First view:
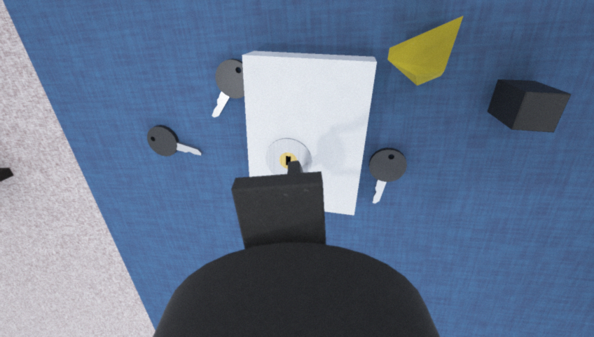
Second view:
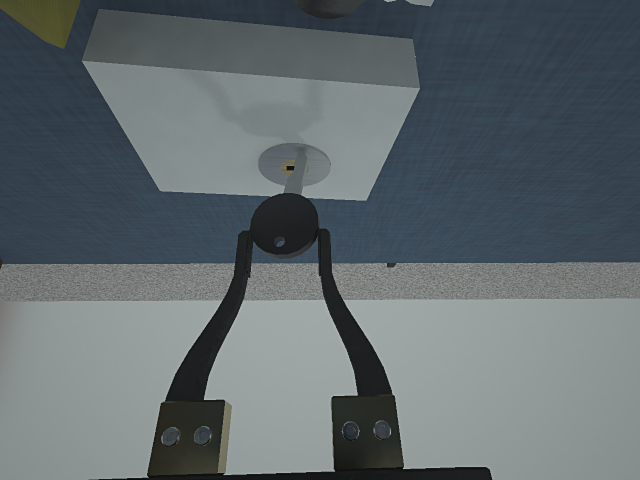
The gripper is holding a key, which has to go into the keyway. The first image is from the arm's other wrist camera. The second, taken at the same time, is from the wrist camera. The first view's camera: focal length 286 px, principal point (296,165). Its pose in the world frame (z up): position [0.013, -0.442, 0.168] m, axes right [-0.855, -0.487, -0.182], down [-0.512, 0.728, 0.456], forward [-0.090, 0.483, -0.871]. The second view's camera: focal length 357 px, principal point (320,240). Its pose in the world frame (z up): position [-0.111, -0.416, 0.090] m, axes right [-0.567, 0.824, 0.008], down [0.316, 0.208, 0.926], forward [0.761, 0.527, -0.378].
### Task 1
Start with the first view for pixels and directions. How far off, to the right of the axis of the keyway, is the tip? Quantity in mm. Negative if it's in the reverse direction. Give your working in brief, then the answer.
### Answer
Tip at (305,166), keyway at (288,160)
Gap along the axis ≈ 0.4 mm
Pushed straight in, it lands at (305,165)
Its miss has a component of 18.0 px right
Scale that way ≈ 1.52 px/mm
Offset = 18.0 / 1.52 = 11.8 mm
Answer: 11.8
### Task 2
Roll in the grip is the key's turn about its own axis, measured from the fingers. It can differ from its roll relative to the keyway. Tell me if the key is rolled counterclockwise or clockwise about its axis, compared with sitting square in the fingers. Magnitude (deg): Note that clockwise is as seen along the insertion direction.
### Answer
9° counterclockwise
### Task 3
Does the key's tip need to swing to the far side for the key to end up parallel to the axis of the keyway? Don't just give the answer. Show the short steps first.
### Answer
If it were straight, the key would be seen about 29° from end-on
It's seen about 19° from end-on
Its tail end leans 29 - 19 = 10° to the near side, so its tip points to the far side
Answer: No
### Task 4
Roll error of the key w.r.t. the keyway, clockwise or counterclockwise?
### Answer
Counterclockwise
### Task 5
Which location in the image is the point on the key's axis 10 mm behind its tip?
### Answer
(303,170)
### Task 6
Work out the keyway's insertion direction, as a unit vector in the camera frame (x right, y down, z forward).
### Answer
[0.18, -0.46, 0.87]
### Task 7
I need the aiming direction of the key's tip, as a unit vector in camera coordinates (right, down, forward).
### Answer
[0.17, -0.29, 0.94]
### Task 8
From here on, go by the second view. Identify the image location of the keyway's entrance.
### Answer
(294,168)
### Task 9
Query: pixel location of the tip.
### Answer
(301,153)
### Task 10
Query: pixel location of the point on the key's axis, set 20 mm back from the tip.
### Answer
(291,195)
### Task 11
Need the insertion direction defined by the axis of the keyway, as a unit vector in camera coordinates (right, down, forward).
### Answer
[-0.01, -0.93, 0.38]
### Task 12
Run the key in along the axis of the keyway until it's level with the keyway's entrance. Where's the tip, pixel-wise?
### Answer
(301,152)
